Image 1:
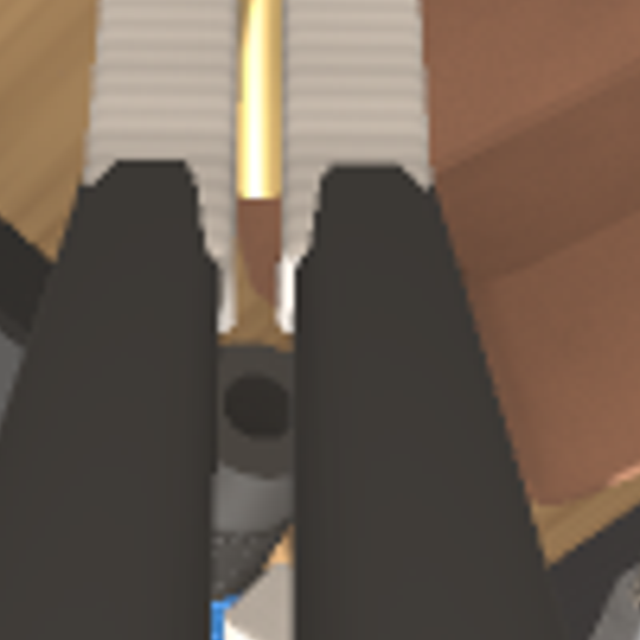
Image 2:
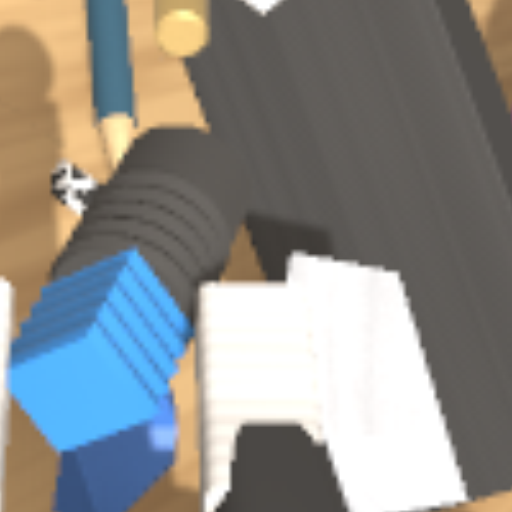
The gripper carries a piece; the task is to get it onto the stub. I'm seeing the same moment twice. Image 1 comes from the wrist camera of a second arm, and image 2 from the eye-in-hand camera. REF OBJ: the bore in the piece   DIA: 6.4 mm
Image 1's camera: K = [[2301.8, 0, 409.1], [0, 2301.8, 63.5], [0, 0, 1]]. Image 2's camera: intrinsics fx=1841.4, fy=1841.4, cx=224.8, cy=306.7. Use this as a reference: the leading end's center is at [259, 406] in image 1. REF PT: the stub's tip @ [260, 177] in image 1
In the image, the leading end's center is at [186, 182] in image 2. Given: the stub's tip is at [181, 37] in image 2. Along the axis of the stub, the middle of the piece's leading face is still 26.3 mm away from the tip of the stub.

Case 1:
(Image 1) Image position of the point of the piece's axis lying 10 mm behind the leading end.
[228, 468]

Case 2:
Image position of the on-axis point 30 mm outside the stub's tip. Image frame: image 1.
[259, 436]

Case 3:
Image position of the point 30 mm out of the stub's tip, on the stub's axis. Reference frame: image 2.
[187, 205]

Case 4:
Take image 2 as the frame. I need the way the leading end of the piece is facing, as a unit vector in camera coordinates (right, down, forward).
[0.26, -0.57, 0.78]

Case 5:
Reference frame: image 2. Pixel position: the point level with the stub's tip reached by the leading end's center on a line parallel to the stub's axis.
[181, 37]

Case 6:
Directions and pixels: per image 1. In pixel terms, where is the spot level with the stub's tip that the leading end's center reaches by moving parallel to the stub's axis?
[259, 177]

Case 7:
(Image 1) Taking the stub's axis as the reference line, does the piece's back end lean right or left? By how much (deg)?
left, 16°

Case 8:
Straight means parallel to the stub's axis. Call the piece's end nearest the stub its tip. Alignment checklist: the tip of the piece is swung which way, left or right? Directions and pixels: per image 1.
right

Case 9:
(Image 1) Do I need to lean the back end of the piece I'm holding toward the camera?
Yes.

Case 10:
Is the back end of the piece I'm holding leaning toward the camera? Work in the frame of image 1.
No.
